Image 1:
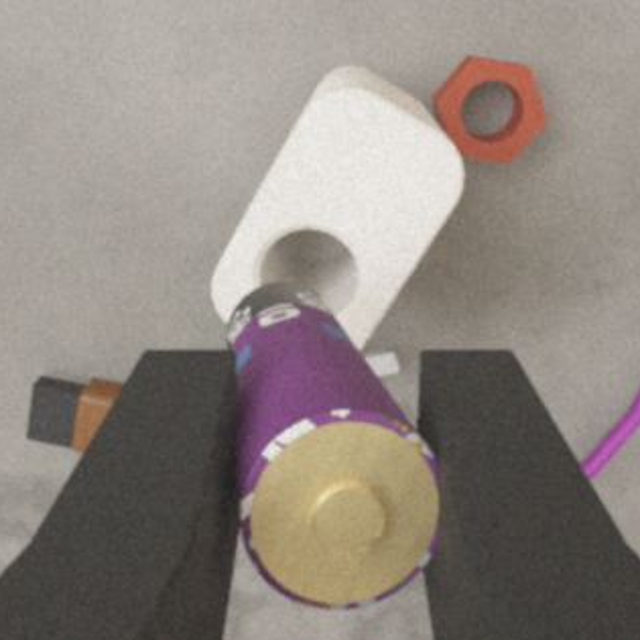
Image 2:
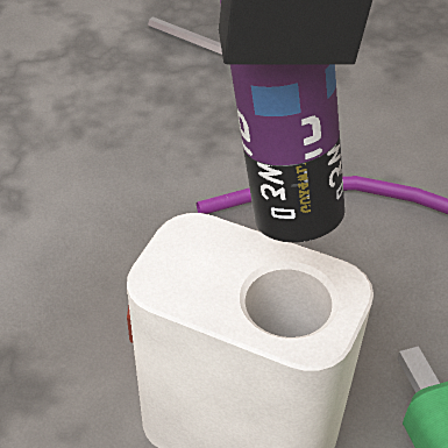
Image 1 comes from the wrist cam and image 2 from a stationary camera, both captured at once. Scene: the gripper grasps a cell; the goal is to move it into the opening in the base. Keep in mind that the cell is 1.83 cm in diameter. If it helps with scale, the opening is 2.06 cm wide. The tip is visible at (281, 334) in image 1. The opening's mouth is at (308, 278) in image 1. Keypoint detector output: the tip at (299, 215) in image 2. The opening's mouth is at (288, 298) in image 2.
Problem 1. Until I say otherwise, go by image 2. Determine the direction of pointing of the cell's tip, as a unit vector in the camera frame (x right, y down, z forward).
[0.20, 0.71, 0.67]

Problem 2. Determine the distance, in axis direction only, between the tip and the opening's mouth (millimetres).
31 mm

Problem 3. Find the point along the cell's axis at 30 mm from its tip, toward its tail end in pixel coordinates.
(284, 84)

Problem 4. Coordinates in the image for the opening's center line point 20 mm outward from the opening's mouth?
(296, 241)

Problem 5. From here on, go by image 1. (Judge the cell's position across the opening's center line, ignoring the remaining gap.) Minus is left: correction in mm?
3 mm

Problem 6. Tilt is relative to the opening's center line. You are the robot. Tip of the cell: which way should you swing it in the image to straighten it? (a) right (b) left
a

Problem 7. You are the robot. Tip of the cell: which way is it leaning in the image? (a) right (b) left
b

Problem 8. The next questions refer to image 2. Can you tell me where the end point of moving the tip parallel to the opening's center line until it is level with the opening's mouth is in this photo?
(287, 308)

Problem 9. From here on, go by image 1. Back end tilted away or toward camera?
toward

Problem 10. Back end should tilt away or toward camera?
away

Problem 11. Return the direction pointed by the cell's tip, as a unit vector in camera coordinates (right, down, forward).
[-0.14, -0.12, 0.98]

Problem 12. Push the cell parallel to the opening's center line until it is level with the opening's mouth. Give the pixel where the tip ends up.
(294, 275)

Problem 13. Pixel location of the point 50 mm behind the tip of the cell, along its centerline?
(322, 448)

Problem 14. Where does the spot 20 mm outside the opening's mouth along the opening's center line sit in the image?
(303, 314)

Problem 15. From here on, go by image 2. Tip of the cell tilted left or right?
Right

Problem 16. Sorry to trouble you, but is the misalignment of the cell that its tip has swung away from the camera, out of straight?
No

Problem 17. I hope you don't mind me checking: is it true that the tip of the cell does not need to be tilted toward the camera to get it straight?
Yes
